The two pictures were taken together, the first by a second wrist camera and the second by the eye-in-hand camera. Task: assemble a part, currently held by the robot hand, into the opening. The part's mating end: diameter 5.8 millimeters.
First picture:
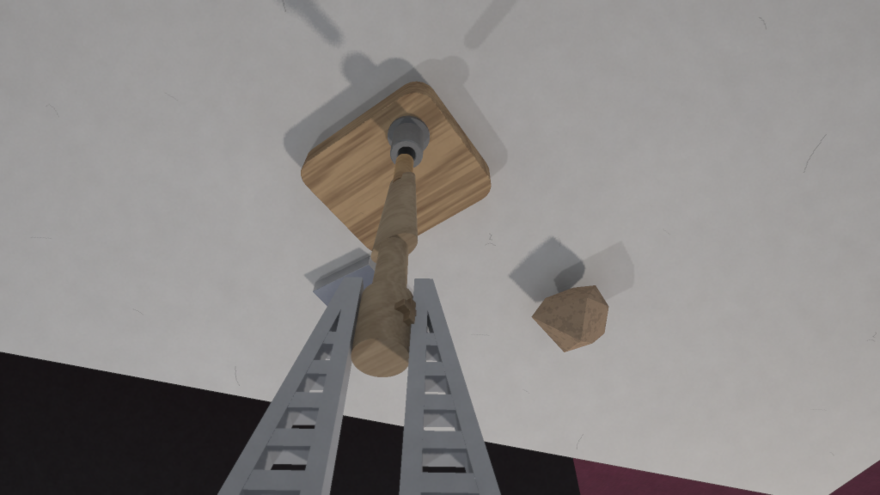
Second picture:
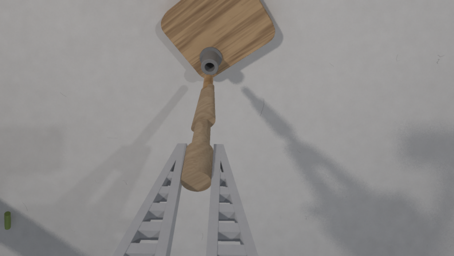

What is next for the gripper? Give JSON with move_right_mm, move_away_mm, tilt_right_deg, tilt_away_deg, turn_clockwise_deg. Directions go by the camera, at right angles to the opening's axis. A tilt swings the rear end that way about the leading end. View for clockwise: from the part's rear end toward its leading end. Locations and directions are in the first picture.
{"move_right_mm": 0.2, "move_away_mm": 2.7, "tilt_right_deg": 0, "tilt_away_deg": 0, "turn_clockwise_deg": 0}
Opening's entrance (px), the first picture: (406, 155)
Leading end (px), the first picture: (404, 161)
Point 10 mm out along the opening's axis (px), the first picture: (404, 169)
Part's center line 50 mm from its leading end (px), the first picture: (393, 257)
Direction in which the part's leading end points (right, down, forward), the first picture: [0.01, -0.61, 0.79]
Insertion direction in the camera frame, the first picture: [0.01, -0.61, 0.79]
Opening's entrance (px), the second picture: (209, 67)
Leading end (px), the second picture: (208, 78)
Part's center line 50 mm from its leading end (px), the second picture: (202, 128)
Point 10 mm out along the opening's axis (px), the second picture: (208, 75)
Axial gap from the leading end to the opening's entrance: 9 mm
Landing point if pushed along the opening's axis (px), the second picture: (209, 71)
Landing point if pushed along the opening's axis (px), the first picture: (406, 147)
